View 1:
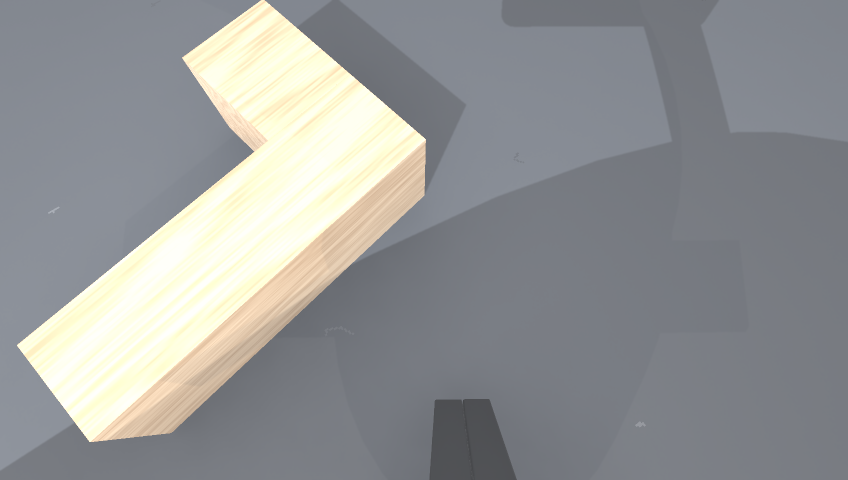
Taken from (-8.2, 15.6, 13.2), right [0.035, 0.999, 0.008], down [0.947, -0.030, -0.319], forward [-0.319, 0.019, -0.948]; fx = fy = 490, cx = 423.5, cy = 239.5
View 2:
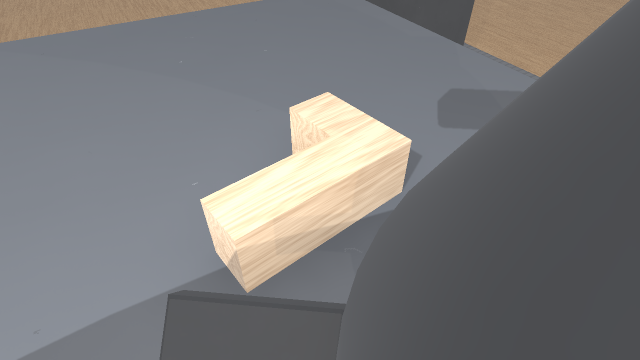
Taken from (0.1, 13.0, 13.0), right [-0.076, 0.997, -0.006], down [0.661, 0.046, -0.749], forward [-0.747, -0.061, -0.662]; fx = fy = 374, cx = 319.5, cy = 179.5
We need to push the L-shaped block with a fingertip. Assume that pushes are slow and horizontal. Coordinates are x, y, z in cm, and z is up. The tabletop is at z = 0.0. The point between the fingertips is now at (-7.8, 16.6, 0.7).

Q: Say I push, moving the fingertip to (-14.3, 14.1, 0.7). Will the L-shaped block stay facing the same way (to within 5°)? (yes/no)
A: no
